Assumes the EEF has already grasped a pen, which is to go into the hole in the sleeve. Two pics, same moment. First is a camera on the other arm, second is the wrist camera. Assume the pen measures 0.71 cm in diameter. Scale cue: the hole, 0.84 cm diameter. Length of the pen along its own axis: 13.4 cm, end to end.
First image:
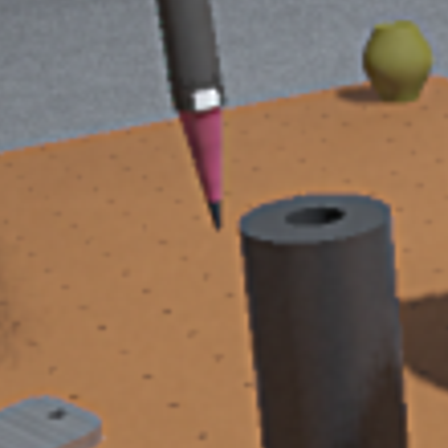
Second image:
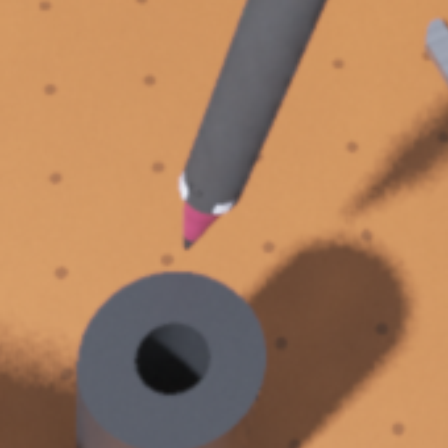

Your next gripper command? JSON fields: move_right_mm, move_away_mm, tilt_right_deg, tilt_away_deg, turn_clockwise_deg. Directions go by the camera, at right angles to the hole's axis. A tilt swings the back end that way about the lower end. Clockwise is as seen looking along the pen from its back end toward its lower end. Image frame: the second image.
{"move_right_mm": 0.2, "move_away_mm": -13.5, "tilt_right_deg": -6, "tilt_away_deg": -2, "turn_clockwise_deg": 0}
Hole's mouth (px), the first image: (314, 216)
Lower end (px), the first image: (218, 230)
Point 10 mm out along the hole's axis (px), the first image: (308, 146)
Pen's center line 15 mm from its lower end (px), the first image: (201, 121)
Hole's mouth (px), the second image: (172, 358)
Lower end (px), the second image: (186, 247)
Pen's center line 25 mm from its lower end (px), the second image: (224, 153)
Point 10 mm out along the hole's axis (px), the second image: (177, 327)
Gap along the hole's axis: 0.2 mm
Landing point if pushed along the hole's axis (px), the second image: (186, 248)
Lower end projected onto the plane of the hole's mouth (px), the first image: (218, 231)
